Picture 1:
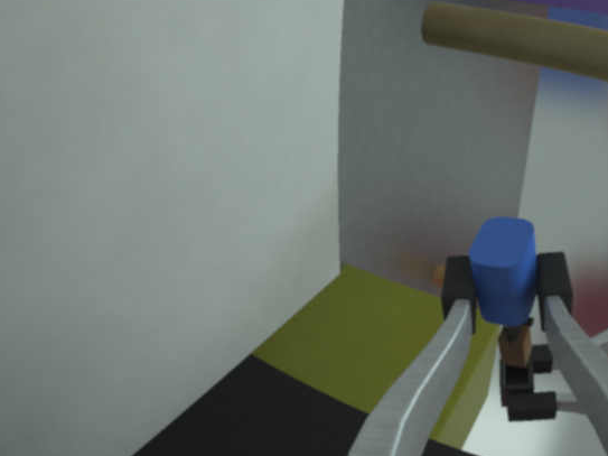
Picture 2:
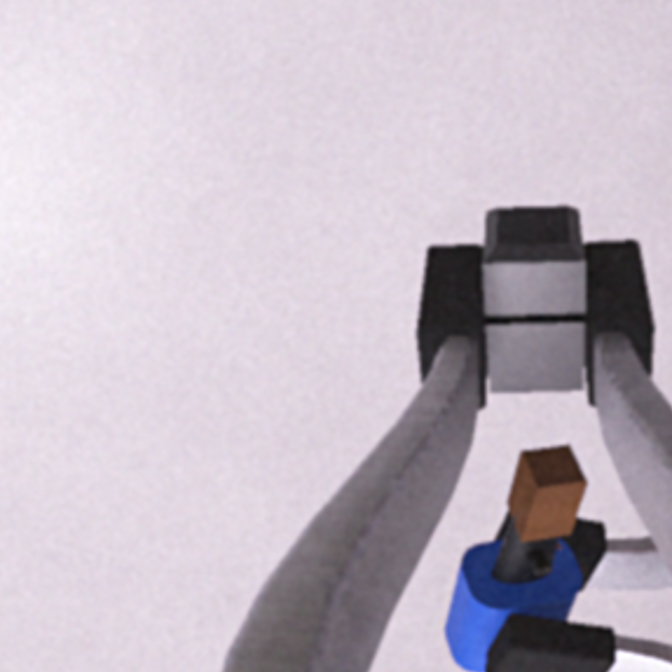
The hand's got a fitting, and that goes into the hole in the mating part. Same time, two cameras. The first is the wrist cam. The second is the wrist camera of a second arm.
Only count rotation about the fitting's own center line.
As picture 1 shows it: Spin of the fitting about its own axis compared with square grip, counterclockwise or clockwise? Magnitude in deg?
clockwise, 18°
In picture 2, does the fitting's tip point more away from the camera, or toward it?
toward
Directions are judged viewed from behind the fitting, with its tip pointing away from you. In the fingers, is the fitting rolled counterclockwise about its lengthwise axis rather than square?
no
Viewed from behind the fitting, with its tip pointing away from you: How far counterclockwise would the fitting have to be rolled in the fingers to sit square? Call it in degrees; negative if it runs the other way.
18
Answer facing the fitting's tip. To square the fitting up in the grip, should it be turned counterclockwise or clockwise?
clockwise
